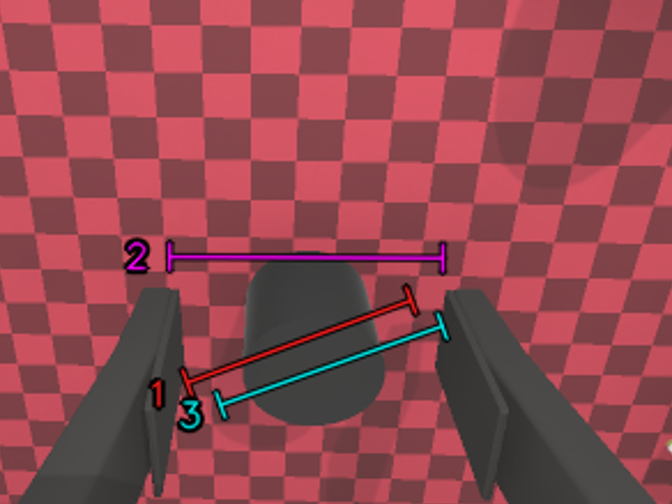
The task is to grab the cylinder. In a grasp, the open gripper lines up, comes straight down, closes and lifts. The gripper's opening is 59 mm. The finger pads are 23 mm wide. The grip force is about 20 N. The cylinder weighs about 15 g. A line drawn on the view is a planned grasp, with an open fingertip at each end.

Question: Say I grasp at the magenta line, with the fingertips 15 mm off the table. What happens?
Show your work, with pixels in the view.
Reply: Open fingertips: (169, 256) and (442, 258)
Way in: clear.
The fingers overlap it by 8 mm from their tips.
They only catch its edge, so the first finger pushes it aside.
Answer: A finger catches its edge, and pushes it aside.
